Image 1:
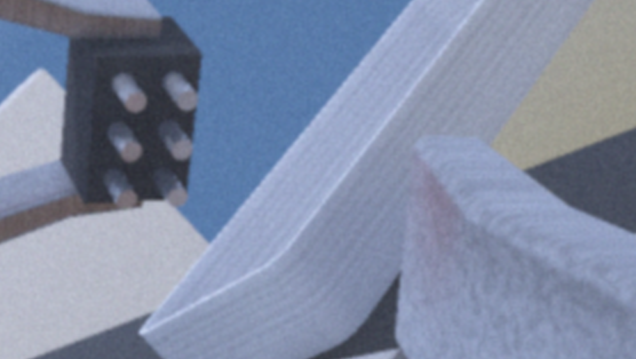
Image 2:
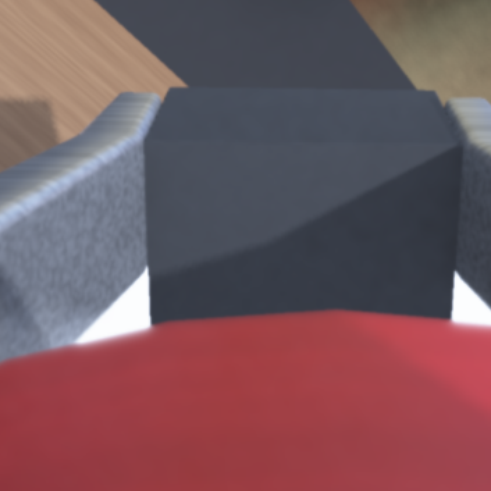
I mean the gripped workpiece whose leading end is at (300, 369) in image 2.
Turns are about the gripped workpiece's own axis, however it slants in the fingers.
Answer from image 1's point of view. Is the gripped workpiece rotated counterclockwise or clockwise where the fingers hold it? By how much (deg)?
0 deg
